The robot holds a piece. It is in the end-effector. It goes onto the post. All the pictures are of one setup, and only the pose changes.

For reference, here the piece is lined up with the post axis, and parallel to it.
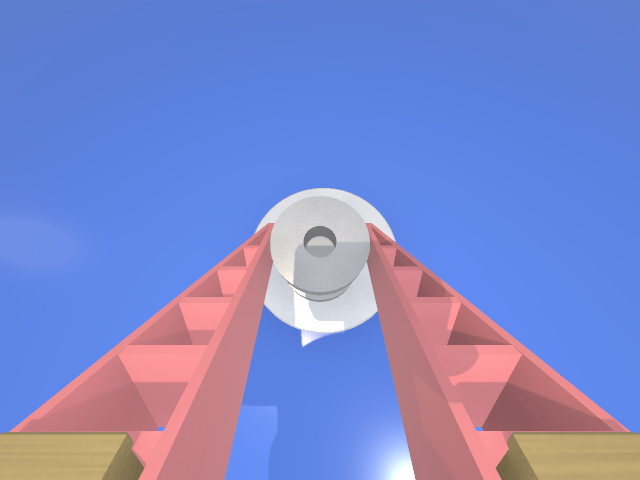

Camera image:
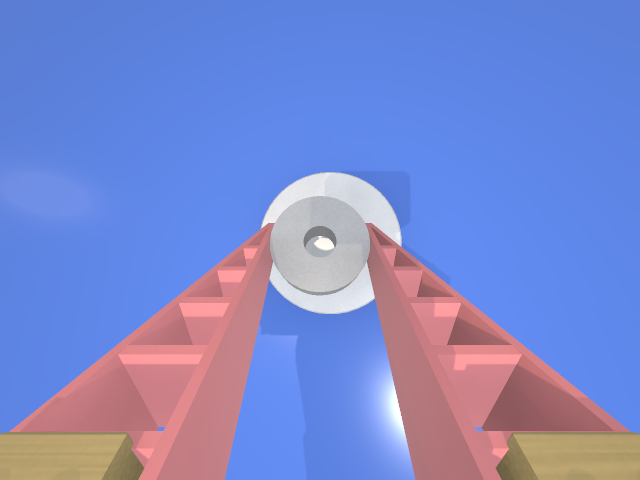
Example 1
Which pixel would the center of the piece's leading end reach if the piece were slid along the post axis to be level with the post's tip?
x=320, y=250

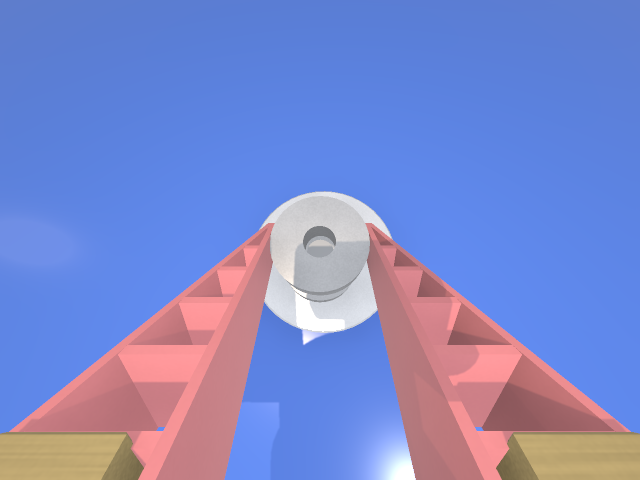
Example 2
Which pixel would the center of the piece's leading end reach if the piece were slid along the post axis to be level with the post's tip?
x=320, y=252

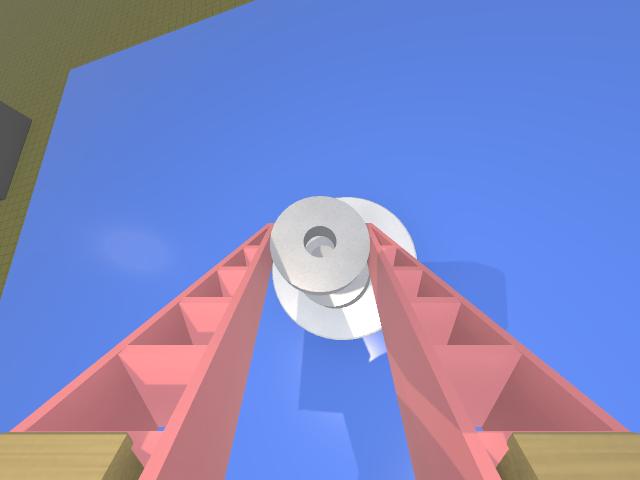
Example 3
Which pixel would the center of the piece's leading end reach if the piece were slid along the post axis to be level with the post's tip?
x=323, y=254

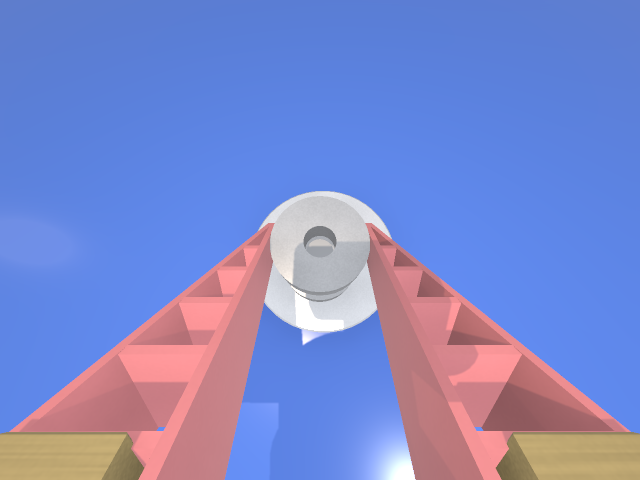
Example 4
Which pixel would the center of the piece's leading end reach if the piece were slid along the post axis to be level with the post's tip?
x=319, y=252

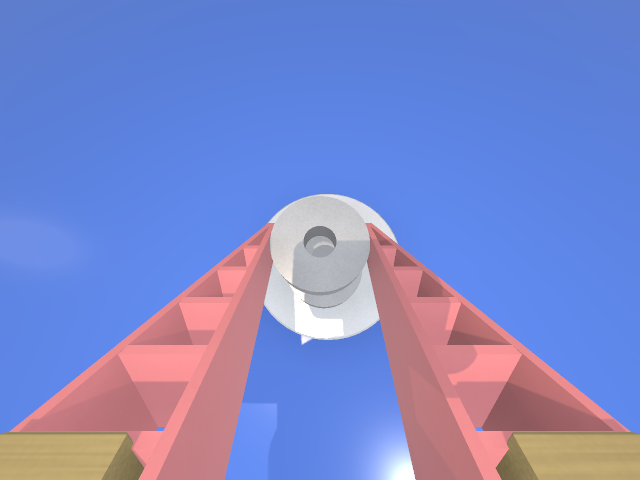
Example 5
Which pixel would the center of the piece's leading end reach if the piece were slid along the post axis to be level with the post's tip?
x=320, y=251

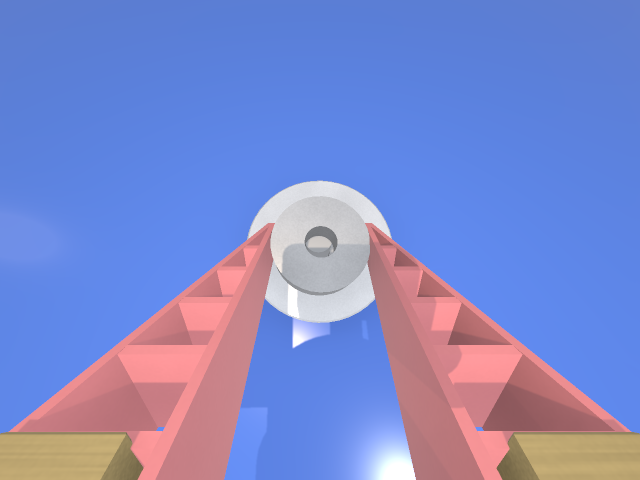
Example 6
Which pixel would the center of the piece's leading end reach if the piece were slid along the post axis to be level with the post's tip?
x=318, y=250

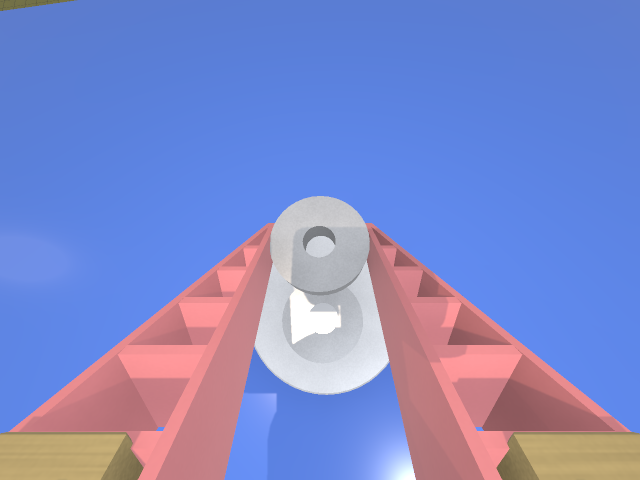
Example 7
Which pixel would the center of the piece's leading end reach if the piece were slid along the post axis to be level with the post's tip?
x=320, y=250
